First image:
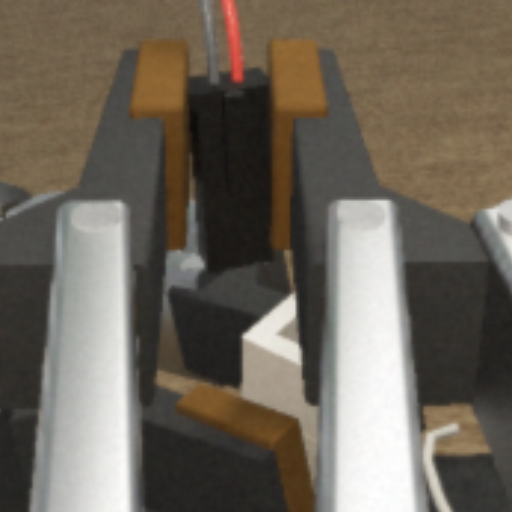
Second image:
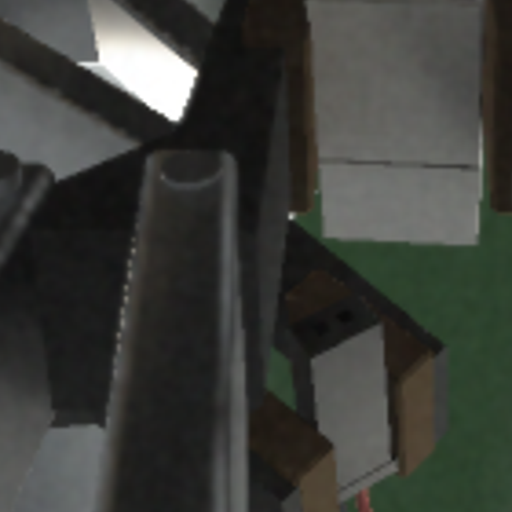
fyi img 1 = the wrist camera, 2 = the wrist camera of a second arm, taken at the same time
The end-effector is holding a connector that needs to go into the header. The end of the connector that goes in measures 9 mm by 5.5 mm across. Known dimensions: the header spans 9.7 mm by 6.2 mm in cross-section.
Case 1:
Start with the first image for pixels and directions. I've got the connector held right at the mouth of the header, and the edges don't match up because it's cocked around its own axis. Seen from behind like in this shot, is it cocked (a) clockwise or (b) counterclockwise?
a
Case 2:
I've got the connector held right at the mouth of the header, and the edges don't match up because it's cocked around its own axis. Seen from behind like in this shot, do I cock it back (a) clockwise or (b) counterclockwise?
b
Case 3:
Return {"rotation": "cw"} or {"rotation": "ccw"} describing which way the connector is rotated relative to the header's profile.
{"rotation": "cw"}
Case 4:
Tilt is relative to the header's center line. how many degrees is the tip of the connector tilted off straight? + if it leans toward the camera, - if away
+3°
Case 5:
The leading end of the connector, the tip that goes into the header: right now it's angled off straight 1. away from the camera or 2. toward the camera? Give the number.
2
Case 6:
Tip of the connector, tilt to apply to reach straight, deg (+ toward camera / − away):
-3°
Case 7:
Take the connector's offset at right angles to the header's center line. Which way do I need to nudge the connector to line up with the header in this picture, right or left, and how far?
Right, 10.8 mm
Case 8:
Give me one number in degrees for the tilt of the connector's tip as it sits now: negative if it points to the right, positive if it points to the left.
-3°
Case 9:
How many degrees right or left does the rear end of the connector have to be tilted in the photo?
3° right.
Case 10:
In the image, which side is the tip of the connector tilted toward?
Right
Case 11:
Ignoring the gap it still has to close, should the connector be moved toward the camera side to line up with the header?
No
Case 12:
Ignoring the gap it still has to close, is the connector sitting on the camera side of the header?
Yes
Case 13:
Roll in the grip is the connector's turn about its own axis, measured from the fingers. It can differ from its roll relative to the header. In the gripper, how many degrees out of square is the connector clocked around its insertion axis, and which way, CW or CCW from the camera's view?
15° CCW
